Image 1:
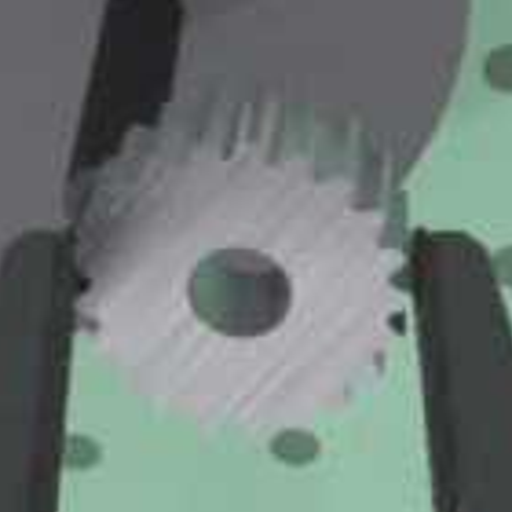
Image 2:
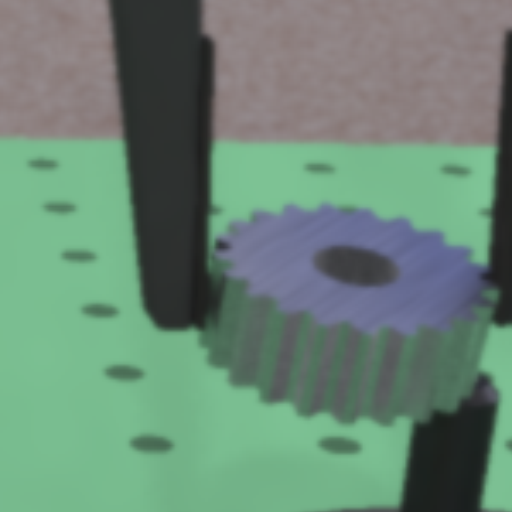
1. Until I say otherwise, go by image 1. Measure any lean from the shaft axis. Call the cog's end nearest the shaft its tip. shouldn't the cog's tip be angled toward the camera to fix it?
yes

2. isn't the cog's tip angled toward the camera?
no

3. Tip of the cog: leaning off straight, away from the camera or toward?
Away

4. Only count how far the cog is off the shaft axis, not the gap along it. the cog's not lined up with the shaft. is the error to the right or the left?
to the right

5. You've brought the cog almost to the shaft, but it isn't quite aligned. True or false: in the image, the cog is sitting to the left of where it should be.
False

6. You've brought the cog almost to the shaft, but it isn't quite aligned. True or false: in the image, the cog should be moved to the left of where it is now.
True

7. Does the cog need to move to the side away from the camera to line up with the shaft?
Yes

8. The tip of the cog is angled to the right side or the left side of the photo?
It is angled to the right side.

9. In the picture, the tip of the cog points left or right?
right
